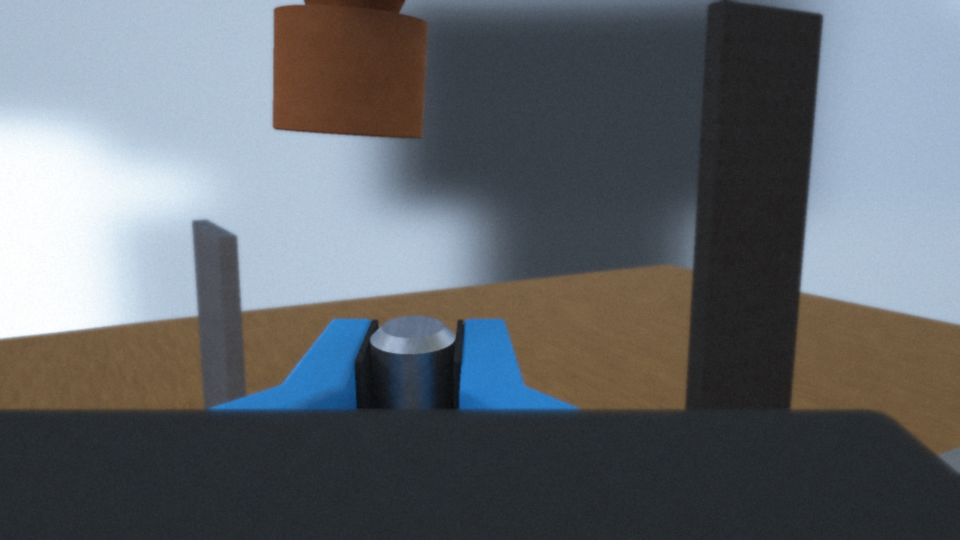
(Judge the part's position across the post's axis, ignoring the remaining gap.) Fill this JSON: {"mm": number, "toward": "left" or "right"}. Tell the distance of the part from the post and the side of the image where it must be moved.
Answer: {"mm": 9, "toward": "right"}

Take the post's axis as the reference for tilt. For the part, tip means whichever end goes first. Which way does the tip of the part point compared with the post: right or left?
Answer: Left

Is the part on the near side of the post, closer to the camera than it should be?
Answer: No

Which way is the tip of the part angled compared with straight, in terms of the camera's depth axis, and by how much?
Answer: Toward the camera, 5°
